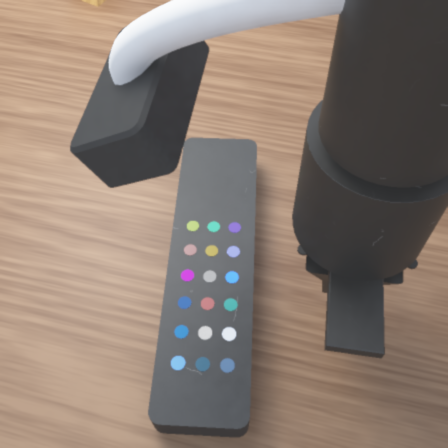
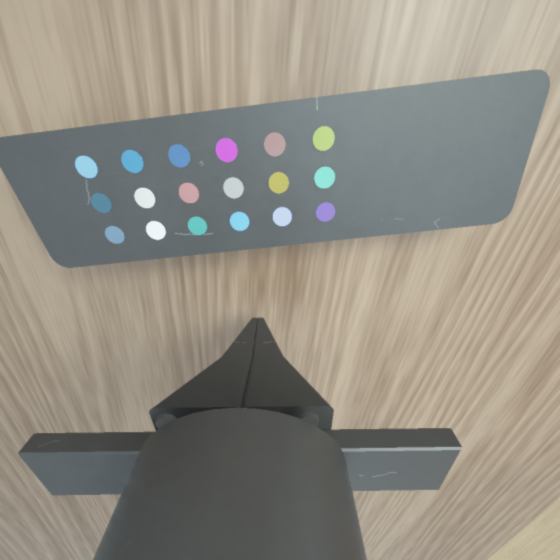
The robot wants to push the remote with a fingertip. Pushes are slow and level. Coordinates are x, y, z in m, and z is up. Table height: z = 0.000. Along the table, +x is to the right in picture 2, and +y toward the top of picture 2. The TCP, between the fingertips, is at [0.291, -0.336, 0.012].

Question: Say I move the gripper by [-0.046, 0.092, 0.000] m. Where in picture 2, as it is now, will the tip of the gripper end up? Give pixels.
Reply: [106, 104]

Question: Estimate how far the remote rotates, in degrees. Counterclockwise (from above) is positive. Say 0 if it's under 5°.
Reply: -33

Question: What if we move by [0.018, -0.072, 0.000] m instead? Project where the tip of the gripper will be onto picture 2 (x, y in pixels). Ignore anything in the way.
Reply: [291, 418]
